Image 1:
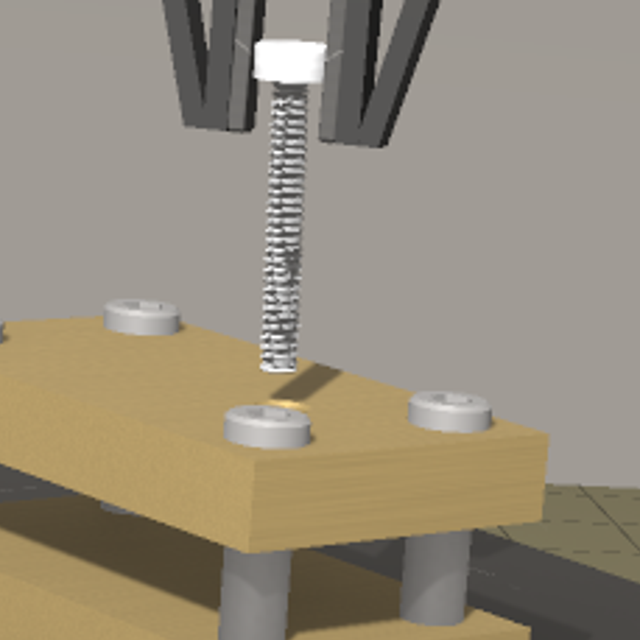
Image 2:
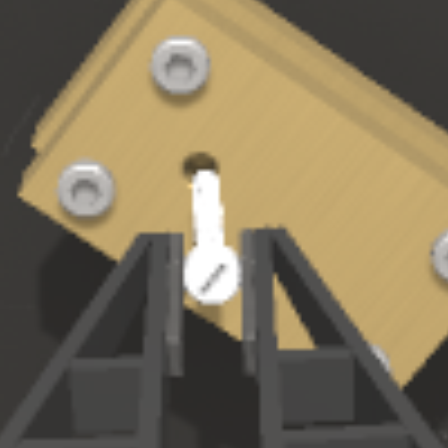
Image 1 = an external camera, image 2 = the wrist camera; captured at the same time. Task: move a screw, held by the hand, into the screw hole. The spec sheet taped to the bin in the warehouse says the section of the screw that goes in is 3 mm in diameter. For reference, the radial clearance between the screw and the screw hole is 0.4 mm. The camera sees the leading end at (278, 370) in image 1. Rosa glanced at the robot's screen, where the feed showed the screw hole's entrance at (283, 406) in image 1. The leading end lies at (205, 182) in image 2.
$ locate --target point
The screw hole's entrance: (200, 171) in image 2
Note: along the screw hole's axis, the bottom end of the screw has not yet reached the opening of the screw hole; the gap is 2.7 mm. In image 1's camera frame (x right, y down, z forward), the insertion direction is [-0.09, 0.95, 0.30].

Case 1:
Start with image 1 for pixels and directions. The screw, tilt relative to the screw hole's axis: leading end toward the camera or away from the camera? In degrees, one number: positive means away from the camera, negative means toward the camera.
-1

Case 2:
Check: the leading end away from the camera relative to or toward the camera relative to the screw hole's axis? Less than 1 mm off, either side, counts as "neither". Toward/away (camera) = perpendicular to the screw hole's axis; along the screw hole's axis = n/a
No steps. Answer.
neither

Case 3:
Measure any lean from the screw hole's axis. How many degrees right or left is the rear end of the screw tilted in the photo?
2° left.
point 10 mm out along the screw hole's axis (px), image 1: (292, 276)
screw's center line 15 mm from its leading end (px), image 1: (287, 173)
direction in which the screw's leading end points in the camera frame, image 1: [-0.06, 0.96, 0.28]
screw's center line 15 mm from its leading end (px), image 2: (209, 239)
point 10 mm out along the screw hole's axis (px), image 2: (199, 206)
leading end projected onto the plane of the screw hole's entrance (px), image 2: (205, 172)
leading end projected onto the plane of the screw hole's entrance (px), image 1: (276, 405)
